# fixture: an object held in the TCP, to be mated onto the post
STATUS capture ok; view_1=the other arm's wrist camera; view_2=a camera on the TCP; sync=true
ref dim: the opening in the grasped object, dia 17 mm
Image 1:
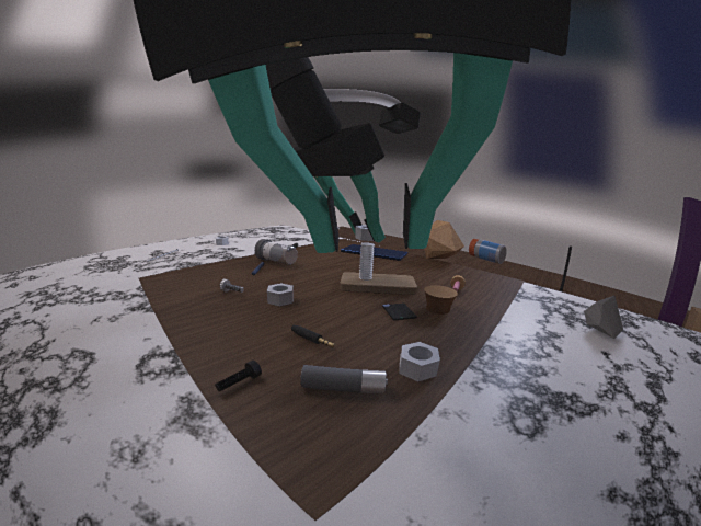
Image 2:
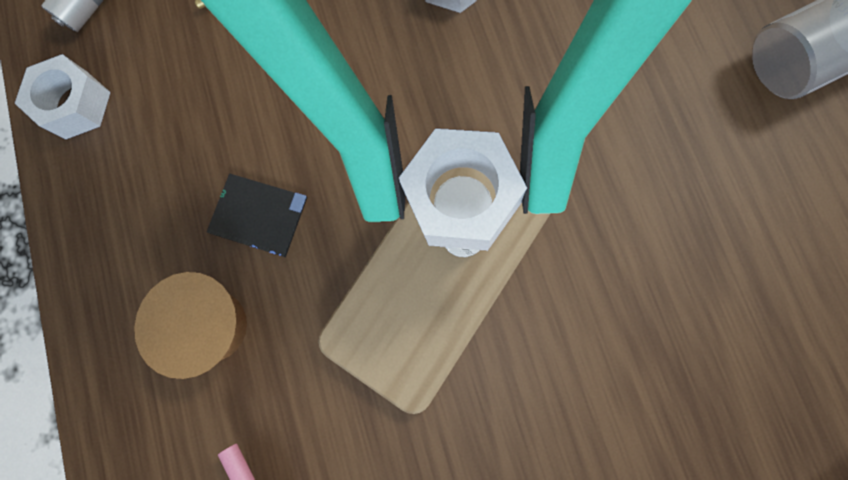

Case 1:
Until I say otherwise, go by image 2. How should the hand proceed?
It's lined up and straight, so guide it straight on.
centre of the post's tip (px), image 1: [367, 244]
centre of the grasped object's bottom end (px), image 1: [368, 238]
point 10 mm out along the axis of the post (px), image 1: [367, 235]
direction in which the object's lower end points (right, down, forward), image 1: [-0.04, 0.96, 0.28]
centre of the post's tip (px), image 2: [462, 203]
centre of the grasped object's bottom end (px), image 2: [462, 198]
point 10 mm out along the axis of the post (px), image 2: [462, 193]
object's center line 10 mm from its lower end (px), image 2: [462, 187]
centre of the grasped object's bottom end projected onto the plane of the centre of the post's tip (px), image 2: [462, 204]
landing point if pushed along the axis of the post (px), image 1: [367, 244]
